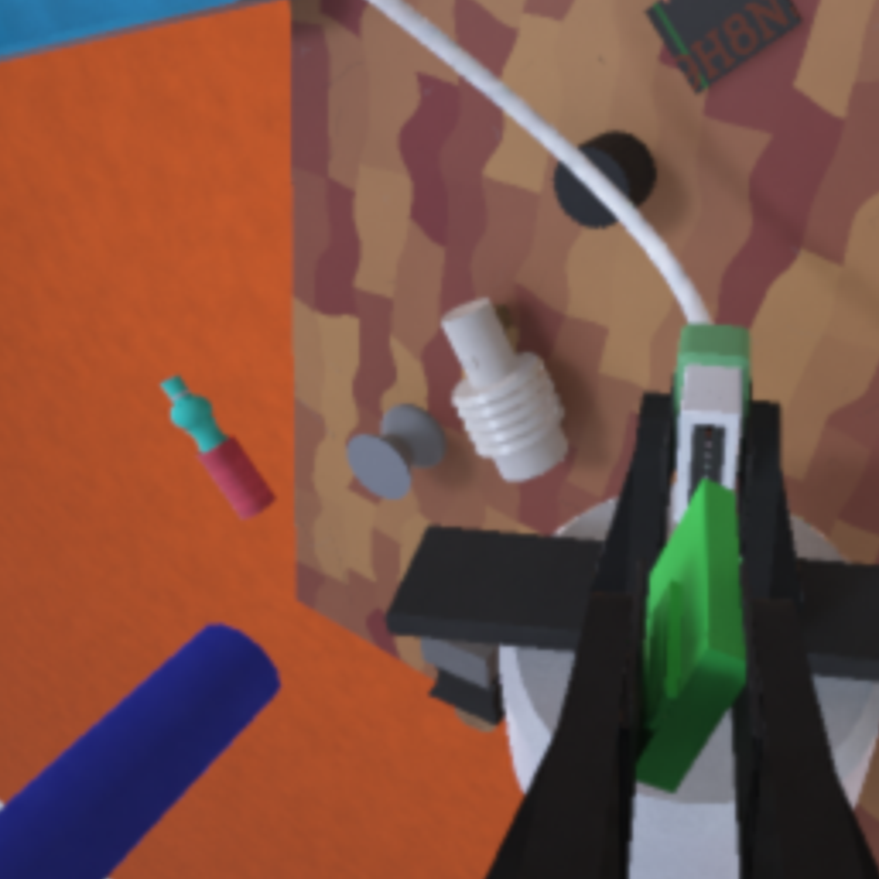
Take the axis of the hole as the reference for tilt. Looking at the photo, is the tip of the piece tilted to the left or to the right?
To the left.

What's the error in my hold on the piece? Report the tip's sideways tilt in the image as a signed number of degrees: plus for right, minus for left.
-3°

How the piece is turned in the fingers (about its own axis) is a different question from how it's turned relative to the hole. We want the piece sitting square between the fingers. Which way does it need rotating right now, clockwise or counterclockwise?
It needs rotating counterclockwise, by 23°.

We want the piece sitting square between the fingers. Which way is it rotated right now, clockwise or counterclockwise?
Right now it's rotated clockwise, by 23°.

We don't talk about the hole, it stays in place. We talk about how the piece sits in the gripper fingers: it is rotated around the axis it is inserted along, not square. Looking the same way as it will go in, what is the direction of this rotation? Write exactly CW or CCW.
CW

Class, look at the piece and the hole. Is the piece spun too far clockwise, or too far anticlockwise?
clockwise

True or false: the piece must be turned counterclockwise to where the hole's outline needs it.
True

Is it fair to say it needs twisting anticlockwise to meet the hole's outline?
Yes

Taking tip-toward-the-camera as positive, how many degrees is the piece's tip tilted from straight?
-7 degrees

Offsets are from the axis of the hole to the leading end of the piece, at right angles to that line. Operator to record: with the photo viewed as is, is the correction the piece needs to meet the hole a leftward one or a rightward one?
Rightward

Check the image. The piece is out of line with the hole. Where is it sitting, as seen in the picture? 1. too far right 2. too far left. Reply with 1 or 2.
2

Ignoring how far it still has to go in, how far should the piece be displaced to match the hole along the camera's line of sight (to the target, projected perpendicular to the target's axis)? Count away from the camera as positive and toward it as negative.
+1.0 mm
